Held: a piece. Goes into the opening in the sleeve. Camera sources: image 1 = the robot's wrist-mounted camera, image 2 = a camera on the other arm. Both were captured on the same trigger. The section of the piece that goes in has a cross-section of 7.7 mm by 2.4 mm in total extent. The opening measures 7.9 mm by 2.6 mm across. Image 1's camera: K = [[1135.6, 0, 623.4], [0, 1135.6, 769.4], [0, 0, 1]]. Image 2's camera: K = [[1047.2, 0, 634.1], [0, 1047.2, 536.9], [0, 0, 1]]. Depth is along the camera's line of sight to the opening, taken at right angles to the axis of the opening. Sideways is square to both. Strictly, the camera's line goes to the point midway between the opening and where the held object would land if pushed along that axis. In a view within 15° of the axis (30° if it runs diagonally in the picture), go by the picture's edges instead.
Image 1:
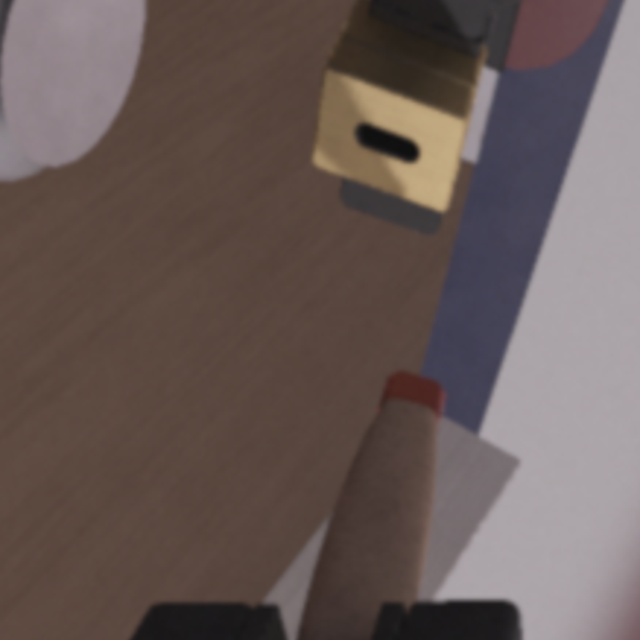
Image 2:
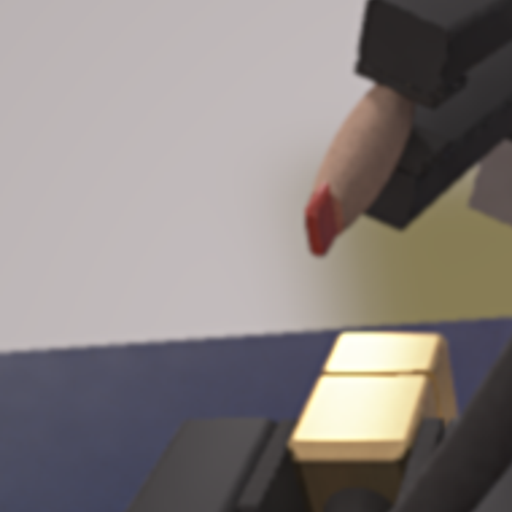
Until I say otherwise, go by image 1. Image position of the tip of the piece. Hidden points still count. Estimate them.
[417, 381]
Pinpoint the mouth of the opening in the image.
[387, 143]
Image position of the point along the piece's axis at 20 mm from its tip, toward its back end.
[392, 481]
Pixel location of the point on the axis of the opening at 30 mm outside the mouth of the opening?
[344, 266]
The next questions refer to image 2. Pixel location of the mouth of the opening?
[403, 399]
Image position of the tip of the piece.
[313, 236]
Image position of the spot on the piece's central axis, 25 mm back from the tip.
[353, 170]
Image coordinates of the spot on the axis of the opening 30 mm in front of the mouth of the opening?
[441, 291]
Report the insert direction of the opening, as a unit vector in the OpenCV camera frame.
[-0.02, 0.63, -0.77]
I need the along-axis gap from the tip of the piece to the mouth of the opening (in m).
0.0250
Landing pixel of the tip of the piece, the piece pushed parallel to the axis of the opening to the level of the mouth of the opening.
[260, 322]
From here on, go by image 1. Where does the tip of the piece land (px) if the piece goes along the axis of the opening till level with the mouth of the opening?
[443, 276]
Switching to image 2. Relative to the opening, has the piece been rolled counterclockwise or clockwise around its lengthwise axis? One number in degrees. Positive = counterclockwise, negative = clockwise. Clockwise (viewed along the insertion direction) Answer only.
3
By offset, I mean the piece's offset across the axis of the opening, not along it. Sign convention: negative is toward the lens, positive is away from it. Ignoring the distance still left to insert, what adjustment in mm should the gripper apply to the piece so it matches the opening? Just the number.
1.0
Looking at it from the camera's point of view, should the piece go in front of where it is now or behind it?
behind
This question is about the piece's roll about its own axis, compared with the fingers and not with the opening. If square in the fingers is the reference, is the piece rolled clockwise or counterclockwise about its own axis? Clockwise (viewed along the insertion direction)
clockwise
